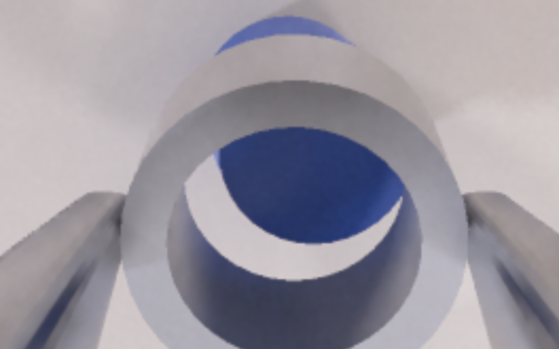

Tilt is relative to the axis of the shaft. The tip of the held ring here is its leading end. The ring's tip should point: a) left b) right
a
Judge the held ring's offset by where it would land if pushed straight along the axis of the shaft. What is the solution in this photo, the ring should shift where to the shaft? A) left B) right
B
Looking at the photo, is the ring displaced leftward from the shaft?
Yes
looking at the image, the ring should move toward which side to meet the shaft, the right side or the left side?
the right side
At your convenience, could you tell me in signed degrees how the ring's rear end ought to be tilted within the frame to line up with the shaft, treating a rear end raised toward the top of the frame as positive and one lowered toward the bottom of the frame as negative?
+4°
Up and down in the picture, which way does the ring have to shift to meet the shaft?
Up
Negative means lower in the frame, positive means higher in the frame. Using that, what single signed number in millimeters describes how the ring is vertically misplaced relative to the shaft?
-2.2 mm
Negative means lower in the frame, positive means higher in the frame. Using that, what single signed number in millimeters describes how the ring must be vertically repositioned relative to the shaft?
+2.2 mm
